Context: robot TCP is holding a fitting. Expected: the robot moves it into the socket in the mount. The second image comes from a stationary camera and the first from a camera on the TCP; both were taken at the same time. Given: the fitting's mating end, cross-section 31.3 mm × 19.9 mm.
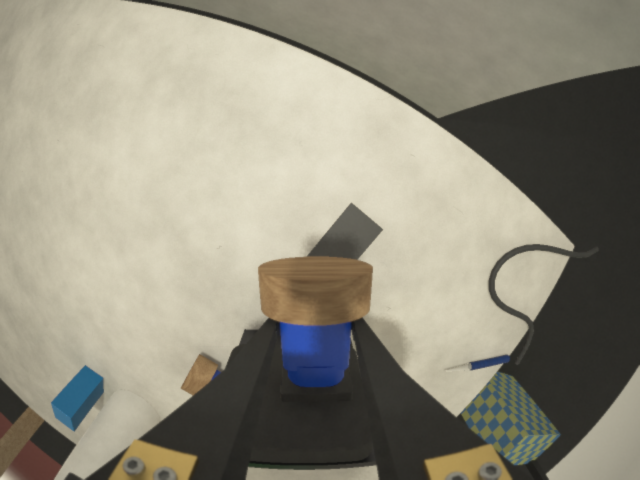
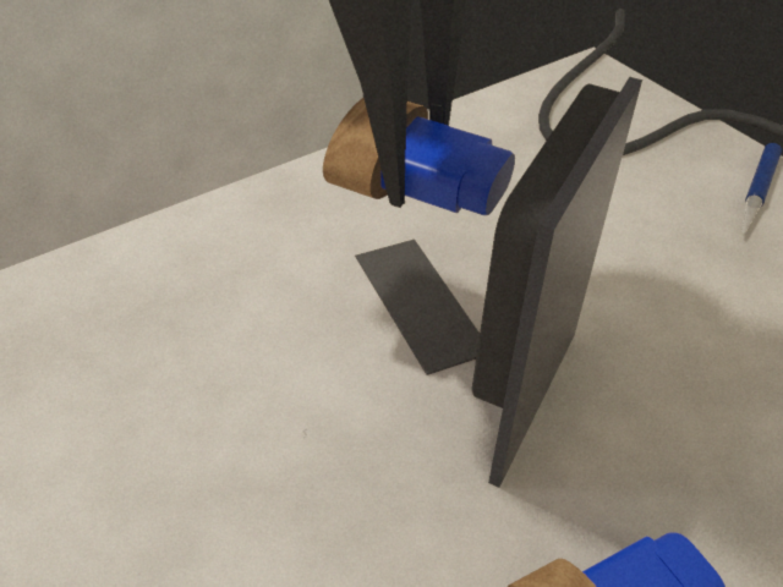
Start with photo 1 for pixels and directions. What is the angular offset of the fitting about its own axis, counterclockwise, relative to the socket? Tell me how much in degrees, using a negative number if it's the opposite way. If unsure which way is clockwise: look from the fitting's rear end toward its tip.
-1
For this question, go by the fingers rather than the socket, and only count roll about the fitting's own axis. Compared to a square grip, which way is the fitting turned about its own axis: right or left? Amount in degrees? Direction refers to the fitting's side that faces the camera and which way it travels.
right, 1°
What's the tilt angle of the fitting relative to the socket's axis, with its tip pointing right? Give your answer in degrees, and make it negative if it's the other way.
0
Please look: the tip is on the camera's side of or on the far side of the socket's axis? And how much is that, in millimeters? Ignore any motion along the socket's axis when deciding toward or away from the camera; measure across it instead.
camera's side, 12.1 mm
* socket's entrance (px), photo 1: (316, 376)
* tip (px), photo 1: (316, 375)
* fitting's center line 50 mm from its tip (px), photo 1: (315, 297)
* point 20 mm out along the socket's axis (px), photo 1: (315, 351)
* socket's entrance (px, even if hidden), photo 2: (525, 217)
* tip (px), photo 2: (500, 184)
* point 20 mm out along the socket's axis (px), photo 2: (479, 202)
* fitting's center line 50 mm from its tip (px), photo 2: (387, 147)
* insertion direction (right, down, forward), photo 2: [0.89, 0.34, -0.31]
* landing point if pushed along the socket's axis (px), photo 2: (529, 193)
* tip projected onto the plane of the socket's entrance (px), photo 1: (316, 389)
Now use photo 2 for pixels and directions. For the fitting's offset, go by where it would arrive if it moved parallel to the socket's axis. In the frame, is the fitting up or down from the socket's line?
It's up from the line in the frame.
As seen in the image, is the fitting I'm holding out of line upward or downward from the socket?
upward
